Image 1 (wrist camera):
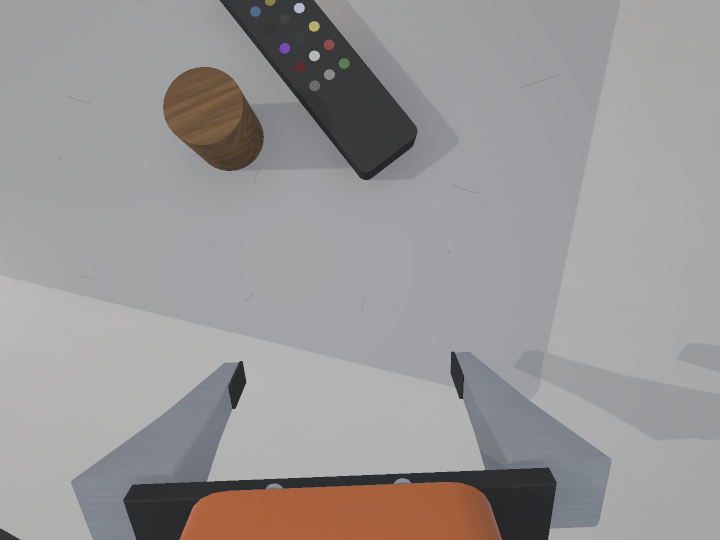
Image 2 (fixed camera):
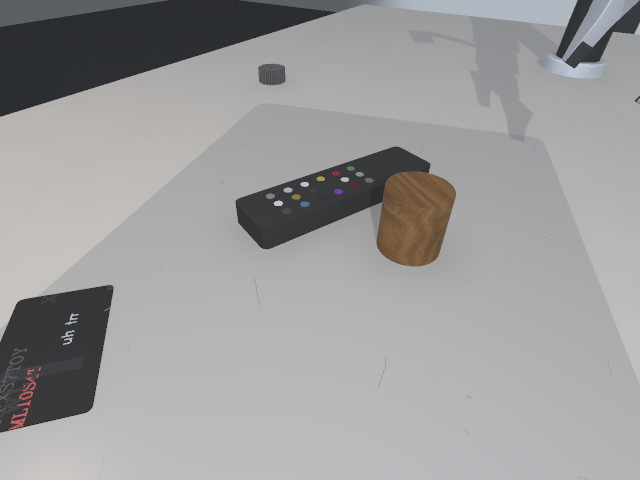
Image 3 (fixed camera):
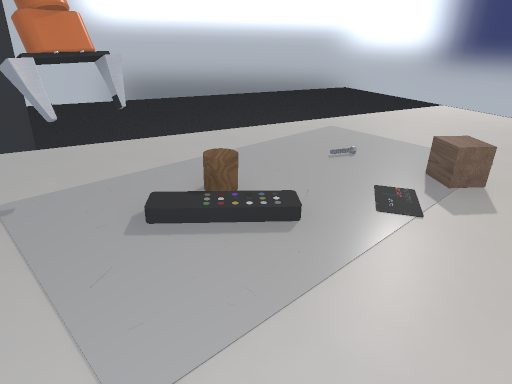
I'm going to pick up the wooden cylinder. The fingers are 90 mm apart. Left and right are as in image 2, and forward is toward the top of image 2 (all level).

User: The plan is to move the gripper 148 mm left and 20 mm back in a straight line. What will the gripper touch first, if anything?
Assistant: Nothing
